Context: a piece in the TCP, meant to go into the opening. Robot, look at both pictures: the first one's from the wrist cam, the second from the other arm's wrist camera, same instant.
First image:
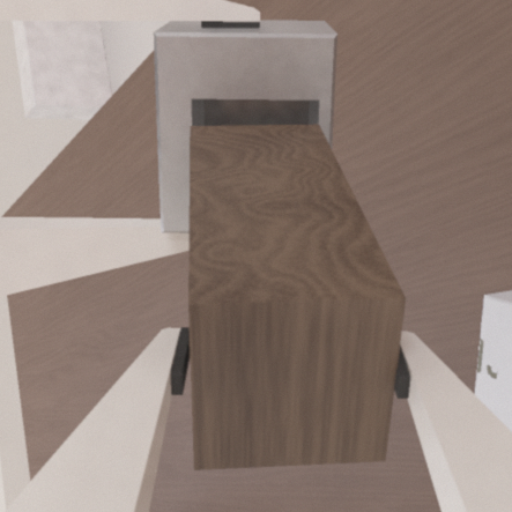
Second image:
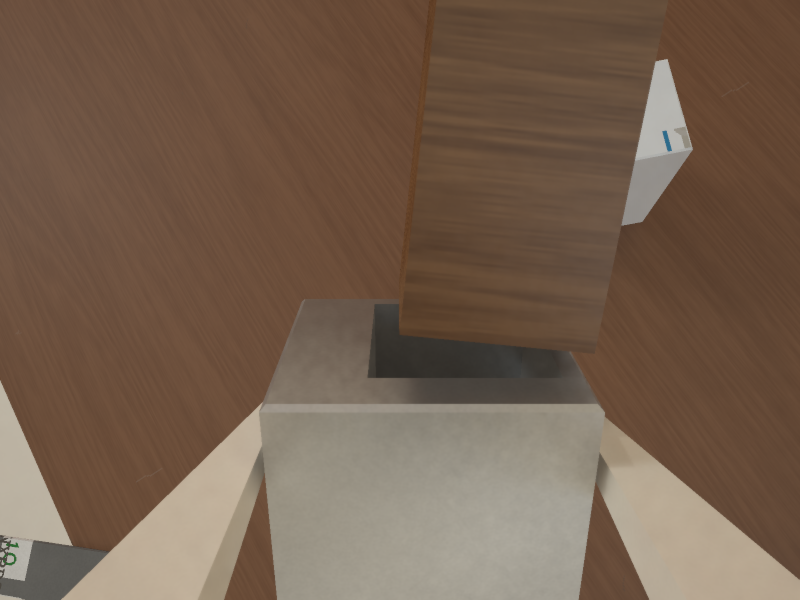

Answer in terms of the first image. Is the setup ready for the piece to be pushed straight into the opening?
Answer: Not yet. Tilt the piece's back end 5 degrees left and 6 degrees to the near side, pivoting on its tip. Shift the piece 5.9 mm to the near side. Then slide it straight in.
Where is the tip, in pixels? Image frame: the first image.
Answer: (254, 185)
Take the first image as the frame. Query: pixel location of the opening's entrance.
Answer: (254, 161)
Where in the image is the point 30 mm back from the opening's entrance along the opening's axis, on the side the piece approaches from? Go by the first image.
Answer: (253, 190)
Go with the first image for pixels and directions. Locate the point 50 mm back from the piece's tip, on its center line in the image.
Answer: (269, 264)
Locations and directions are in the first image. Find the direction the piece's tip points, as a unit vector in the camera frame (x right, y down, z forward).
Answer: [-0.08, -0.45, 0.89]
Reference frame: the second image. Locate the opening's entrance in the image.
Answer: (457, 336)
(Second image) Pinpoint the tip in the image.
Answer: (484, 313)
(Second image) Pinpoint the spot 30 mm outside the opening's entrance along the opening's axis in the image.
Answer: (461, 206)
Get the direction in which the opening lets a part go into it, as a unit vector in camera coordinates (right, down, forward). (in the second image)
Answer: [0.00, 0.93, 0.37]
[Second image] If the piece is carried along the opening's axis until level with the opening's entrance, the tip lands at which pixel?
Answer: (483, 336)
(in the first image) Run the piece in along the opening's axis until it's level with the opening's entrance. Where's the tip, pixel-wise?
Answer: (254, 180)
